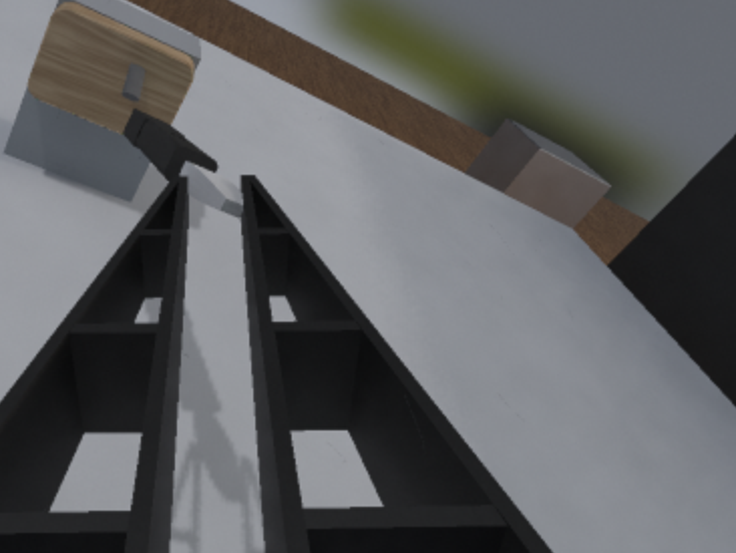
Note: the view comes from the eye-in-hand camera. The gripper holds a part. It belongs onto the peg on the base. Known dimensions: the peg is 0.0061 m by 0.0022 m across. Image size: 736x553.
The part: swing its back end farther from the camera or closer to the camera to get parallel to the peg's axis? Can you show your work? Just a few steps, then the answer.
Leading end at x=146, y=129
50 mm back along its center line: x=192, y=171
If it were straight, that would be at x=131, y=220
The difference has a component of 52.6 px closer to the camera
At about 3.85 px/mm, that's 52.6 / 3.85 = 13.7 mm
Its back end leans asin(13.7 / 50) = 16° that way, so its leading end points farther from the camera
So: Farther
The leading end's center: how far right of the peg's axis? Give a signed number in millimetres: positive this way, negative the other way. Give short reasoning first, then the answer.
Leading end at x=146, y=129, peg at x=130, y=97
Gap along the axis ≈ 17.7 mm
Pushed straight on, it lands at x=150, y=106
Its miss has a component of 21.2 px right
Scale that way ≈ 3.12 px/mm
Offset = 21.2 / 3.12 = 6.8 mm
So: 6.8
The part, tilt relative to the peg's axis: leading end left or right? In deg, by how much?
Left, 13 degrees
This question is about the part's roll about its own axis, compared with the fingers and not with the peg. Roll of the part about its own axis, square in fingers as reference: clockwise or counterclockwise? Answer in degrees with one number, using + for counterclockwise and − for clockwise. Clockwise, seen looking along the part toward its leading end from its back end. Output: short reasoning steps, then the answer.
Across its leading end, its midline runs from x=140, y=141 to x=152, y=116
Square in the fingers, that would run from x=147, y=142 to x=146, y=115
So it's rolled about 28° clockwise
So: -28
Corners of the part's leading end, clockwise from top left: x=133, y=107, x=170, y=124, x=158, y=149, x=121, y=133
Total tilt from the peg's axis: 20 degrees
